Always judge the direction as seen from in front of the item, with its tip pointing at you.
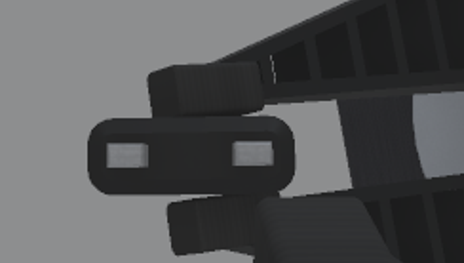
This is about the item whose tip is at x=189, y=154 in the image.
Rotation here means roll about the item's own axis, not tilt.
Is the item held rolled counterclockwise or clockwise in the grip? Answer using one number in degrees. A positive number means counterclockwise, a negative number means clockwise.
-8
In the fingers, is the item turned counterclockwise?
no
